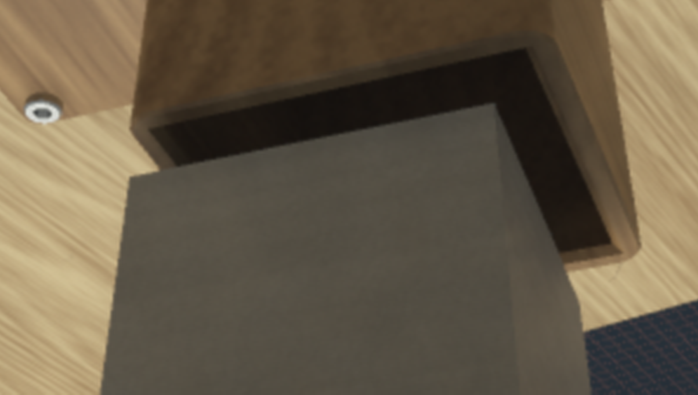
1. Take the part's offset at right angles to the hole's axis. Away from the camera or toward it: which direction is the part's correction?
Toward the camera.

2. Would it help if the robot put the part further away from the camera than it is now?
No

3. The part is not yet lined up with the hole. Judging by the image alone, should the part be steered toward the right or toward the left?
Toward the right

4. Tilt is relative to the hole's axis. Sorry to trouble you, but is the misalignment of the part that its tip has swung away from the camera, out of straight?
Yes

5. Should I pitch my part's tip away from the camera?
No.
